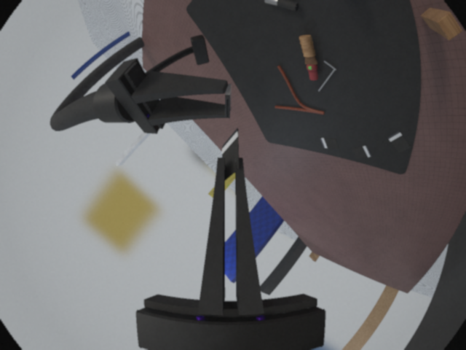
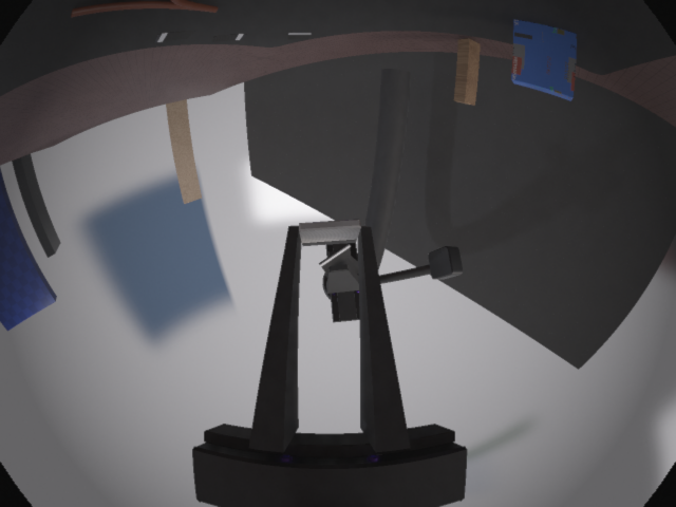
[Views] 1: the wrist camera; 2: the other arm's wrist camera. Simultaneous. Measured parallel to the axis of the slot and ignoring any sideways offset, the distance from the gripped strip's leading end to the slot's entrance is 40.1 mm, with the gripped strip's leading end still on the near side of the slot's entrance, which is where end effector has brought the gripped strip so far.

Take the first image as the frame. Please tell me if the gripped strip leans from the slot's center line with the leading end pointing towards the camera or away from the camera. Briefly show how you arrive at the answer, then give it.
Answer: If it were straight, the gripped strip would be seen about 57° from end-on
It's seen about 49° from end-on
Its tail end leans 57 - 49 = 8° towards the camera, so its leading end points away from the camera
Final answer: Away
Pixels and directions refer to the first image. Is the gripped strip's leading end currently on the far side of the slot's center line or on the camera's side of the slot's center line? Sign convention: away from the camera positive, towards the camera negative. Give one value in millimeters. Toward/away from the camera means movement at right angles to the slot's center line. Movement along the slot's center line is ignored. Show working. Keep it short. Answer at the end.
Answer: The first image: leading end at [229, 137], slot at [227, 108]
The second image: leading end at [334, 253], slot at [329, 240]
Let g be the gap along the axis, d the offset away from the first image's camera, and s the offset to the right in the first image
s ≈ 4.4 mm
In the first image it looks 25.8 mm out along the axis: 0.73 g + 0.68 d - 0.01 s = 25.8
In the second image it looks 4.3 mm across the axis (right is positive): -0.98 d - 0.19 s = 4.3
Solving: g = 40.3 mm, d = -5.2 mm
Final answer: -5.2
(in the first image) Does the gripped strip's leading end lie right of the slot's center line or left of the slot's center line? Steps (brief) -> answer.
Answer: Leading end at [229, 137], slot at [227, 108]
Gap along the axis ≈ 40.1 mm
Pushed straight in, it lands at [232, 105]
Its miss has a component of 4.2 px right
Scale that way ≈ 0.95 px/mm
Offset = 4.2 / 0.95 = 4.4 mm
Final answer: Right
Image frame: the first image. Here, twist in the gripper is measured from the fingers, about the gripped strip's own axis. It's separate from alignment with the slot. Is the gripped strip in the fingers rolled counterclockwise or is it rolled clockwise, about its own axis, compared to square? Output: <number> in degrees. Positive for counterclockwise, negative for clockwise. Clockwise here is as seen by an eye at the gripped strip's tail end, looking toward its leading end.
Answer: -29
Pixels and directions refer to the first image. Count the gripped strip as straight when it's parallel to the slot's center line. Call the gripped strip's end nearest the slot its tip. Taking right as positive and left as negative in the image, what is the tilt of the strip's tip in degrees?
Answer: -3°
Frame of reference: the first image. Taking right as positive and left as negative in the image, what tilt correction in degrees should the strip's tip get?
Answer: 3°
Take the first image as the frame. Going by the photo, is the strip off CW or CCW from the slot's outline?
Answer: It's off 29° CW.
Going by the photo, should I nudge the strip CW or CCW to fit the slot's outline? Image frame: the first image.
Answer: Nudge it 29° CCW.
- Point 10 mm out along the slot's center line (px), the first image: [226, 115]
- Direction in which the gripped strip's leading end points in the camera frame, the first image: [-0.01, -0.88, 0.48]
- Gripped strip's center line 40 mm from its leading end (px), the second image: [338, 264]
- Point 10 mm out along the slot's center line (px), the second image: [328, 246]
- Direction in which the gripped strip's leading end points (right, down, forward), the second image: [-0.08, -0.25, -0.97]
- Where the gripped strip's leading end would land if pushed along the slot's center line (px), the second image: [336, 233]
